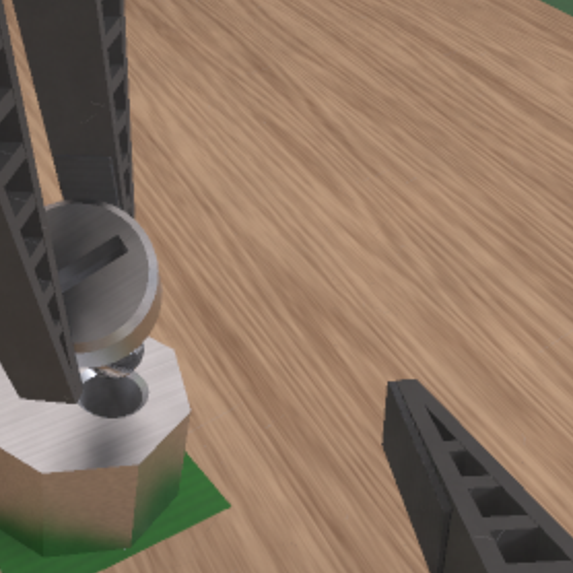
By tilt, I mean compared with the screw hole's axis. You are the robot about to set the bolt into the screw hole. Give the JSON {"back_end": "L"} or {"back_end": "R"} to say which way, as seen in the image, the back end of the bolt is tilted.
{"back_end": "L"}
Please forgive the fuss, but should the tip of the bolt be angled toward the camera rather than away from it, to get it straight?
Yes
